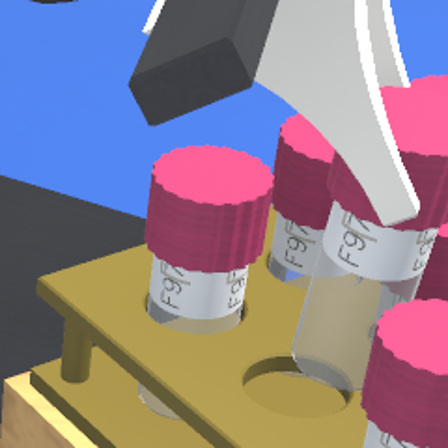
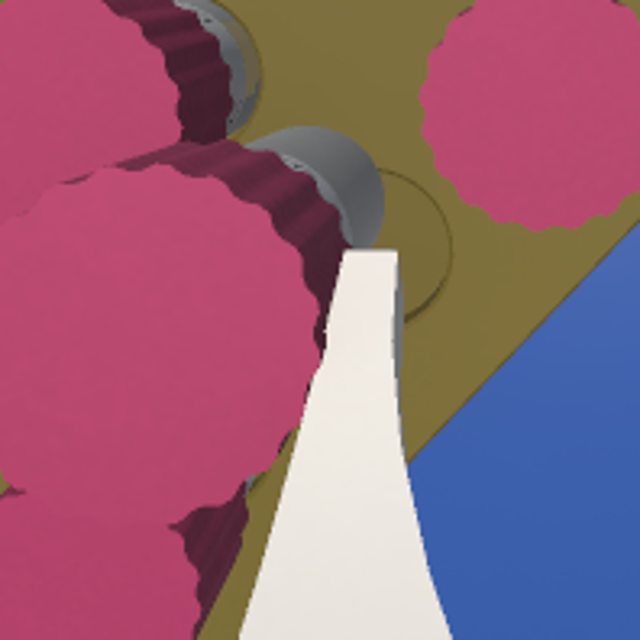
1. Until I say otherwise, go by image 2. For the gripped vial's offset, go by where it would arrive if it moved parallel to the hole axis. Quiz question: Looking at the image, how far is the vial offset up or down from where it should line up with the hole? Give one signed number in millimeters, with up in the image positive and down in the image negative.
+6 mm

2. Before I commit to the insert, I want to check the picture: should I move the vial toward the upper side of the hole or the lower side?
Move it toward the lower side in the picture.

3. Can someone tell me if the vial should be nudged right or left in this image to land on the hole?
It should be nudged right.

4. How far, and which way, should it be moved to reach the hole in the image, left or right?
5 mm right

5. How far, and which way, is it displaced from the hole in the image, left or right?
5 mm left

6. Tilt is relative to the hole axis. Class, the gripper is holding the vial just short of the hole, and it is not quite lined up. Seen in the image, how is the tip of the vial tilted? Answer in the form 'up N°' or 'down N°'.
down 4.8°

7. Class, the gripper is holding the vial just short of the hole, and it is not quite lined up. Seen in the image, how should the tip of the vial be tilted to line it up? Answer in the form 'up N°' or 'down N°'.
up 4.8°

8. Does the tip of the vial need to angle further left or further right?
Further right
